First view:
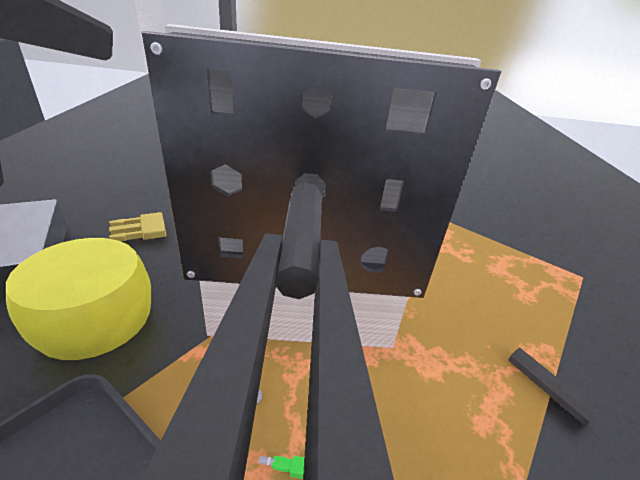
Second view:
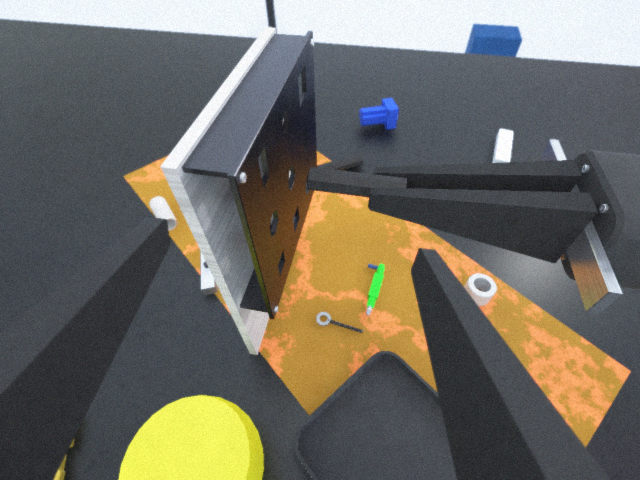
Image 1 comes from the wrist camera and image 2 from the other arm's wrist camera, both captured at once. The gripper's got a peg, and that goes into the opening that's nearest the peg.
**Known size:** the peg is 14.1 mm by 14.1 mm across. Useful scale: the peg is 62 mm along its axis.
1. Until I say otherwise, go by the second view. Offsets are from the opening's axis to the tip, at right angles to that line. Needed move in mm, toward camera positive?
-2 mm
